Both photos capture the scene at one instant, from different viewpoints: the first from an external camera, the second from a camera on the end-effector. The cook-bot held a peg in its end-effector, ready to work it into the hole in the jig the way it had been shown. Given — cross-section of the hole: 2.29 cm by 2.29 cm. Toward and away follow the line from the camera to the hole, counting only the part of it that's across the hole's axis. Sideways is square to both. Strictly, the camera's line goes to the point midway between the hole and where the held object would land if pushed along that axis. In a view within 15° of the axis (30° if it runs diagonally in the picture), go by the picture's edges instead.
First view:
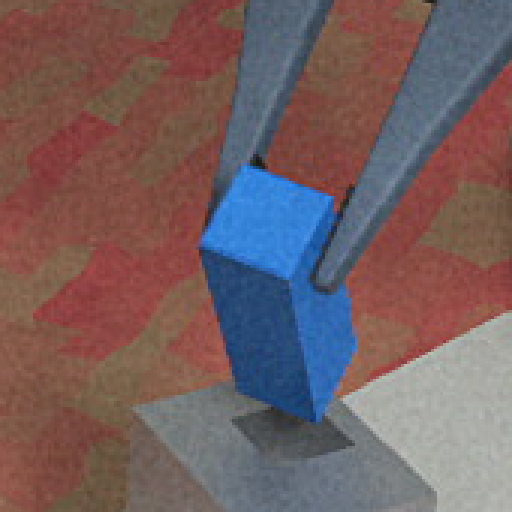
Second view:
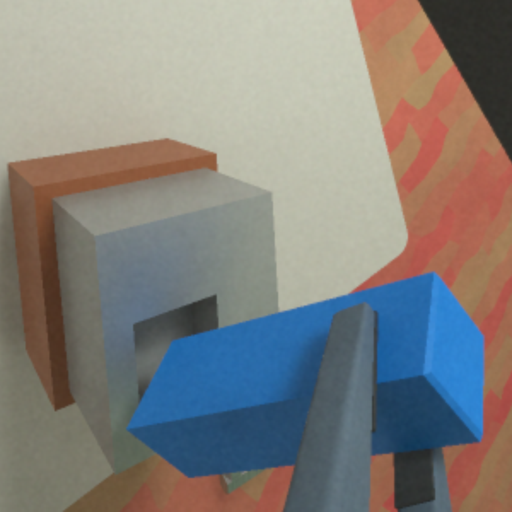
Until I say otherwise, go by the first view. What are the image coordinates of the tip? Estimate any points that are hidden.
[296, 371]

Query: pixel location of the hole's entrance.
[292, 431]

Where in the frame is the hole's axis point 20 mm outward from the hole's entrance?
[298, 364]

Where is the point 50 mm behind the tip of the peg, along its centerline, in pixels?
[277, 280]

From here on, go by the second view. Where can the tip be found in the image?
[177, 407]

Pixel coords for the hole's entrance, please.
[179, 348]

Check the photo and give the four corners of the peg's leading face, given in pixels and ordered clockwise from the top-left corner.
[170, 346], [219, 390], [185, 472], [128, 427]

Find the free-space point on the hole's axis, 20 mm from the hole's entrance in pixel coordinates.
[211, 380]

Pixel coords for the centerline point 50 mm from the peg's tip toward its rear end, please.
[338, 376]

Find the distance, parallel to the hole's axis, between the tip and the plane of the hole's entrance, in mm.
11.0 mm

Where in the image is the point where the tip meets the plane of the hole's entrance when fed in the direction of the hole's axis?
[161, 387]

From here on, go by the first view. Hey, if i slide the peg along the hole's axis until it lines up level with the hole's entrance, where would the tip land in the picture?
[293, 408]

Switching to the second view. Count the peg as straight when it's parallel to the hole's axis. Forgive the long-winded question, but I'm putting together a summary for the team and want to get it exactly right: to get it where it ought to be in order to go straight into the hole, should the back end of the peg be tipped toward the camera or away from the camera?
Away

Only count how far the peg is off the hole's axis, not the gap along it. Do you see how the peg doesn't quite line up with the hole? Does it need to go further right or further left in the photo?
It needs to go further right.

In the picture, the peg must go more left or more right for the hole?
More right

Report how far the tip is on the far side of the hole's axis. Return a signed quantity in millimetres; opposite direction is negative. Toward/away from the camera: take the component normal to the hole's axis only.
+4.8

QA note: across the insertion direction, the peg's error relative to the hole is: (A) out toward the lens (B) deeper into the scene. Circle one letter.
B

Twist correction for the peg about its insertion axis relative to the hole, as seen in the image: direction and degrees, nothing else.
clockwise 33.1°

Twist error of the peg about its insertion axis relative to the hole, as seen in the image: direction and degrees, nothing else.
counterclockwise 33.1°

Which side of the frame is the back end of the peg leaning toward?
Right

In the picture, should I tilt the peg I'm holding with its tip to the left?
No
